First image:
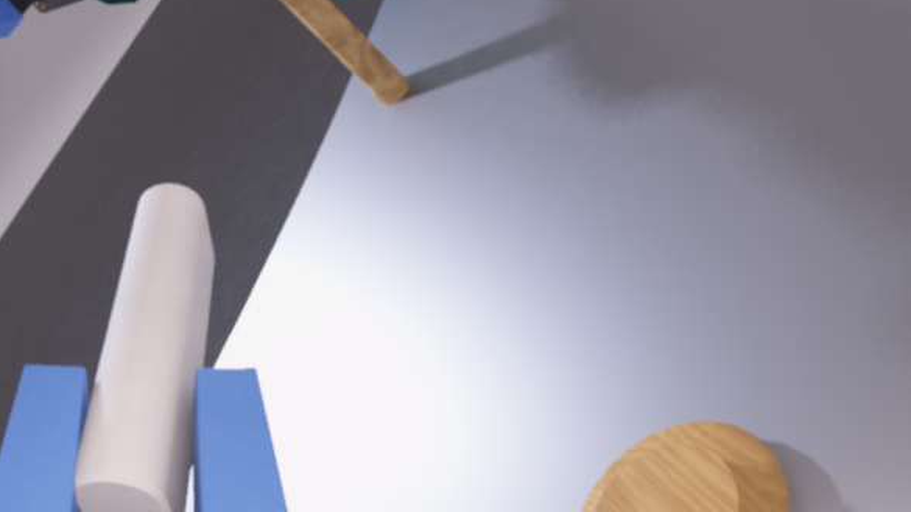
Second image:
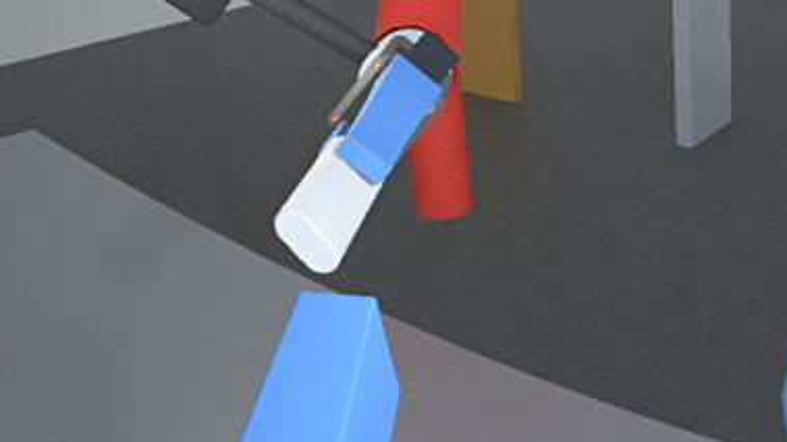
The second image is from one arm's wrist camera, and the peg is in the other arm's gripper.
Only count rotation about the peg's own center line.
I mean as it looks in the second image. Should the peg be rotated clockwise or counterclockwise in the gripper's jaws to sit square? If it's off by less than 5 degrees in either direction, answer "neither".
counterclockwise
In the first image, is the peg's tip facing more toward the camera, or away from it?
away
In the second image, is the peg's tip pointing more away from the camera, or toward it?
toward
